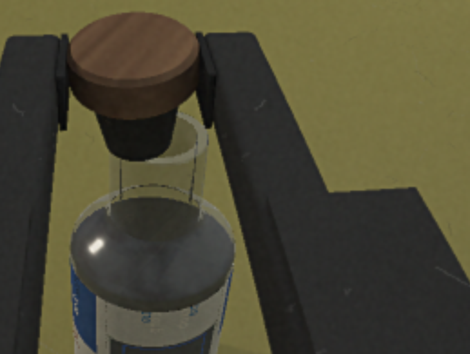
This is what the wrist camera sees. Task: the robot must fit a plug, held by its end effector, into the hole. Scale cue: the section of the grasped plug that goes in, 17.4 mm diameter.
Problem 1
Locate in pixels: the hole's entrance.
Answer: (159, 134)
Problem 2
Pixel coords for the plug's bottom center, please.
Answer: (138, 138)
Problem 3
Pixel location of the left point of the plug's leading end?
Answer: (105, 139)
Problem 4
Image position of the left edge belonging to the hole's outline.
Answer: (120, 132)
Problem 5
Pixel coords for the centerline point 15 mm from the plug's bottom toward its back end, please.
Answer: (134, 78)
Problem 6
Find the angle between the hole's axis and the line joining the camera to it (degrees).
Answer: 55
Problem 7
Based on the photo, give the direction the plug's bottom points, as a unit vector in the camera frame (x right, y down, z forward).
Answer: [0.10, 0.80, 0.60]
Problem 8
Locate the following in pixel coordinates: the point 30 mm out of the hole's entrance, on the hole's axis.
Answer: (165, 15)
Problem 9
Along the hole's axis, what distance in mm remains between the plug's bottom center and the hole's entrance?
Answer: 10 mm
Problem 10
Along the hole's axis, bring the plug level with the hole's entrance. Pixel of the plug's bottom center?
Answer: (137, 177)
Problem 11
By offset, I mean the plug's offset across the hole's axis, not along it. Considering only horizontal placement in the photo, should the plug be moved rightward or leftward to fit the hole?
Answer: It should be moved rightward.
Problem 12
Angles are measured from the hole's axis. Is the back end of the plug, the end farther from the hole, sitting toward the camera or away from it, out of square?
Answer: Toward the camera
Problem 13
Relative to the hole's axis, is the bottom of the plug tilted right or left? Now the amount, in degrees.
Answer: 4° right
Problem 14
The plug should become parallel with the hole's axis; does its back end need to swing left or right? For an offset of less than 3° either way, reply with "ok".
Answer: right
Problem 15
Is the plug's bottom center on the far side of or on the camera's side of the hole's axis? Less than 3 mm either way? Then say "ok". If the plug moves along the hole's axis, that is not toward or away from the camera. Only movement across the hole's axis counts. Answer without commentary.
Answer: camera's side
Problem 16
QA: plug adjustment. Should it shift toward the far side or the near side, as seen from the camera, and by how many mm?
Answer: Far side, 16 mm
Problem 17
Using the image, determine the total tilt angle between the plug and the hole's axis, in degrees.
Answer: 8
